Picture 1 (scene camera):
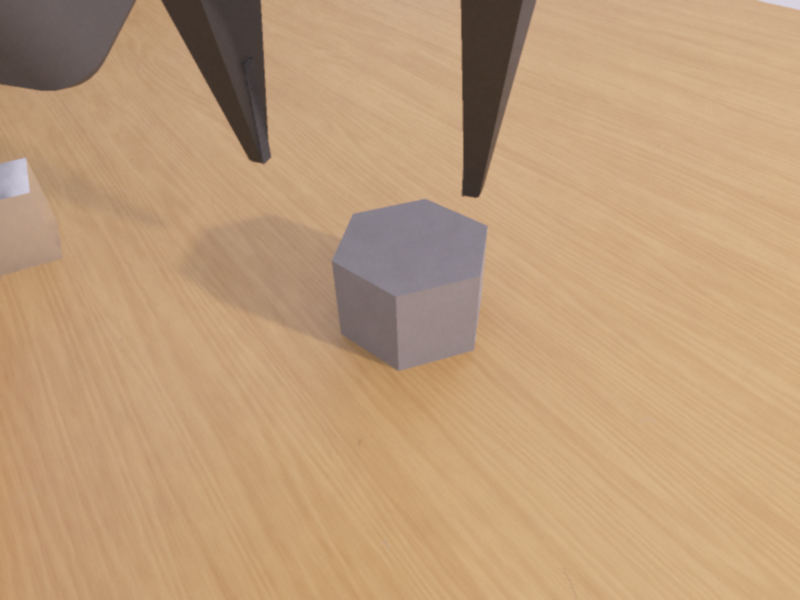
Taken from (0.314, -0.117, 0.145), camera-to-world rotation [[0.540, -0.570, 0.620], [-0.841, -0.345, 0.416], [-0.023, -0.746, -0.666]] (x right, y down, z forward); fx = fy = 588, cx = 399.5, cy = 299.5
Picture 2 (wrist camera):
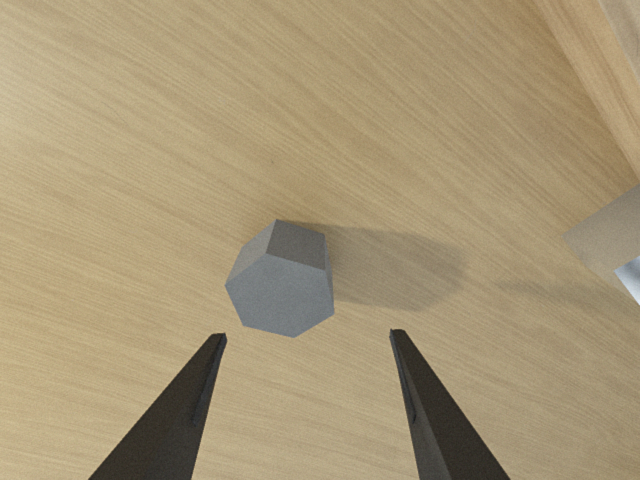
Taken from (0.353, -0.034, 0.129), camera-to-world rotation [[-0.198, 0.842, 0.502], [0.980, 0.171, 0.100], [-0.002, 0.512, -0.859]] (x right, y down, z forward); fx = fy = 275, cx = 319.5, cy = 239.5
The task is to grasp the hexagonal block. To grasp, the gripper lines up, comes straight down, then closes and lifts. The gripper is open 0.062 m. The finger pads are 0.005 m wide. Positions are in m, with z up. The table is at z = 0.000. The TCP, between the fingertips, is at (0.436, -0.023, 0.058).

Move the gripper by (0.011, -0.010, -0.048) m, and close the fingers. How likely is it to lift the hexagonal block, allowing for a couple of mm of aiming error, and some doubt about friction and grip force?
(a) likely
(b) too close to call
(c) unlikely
a

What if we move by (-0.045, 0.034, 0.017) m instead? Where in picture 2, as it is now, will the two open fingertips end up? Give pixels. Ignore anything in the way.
(344, 292) and (587, 286)

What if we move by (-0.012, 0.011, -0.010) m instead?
(263, 299) and (421, 295)
